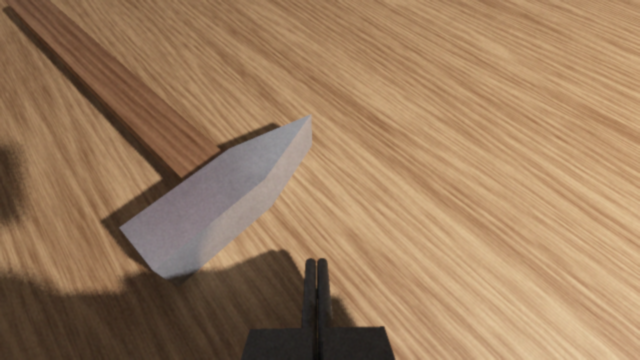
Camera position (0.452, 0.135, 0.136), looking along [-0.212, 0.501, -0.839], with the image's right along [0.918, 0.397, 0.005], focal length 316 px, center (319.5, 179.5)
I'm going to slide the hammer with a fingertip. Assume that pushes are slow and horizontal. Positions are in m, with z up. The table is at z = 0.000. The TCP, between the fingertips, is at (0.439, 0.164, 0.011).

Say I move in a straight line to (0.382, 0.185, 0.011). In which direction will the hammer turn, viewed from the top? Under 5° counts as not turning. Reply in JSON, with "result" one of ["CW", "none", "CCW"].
{"result": "none"}

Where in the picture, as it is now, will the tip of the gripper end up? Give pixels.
(220, 194)

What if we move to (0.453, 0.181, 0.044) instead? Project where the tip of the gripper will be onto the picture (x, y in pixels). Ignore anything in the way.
(377, 228)
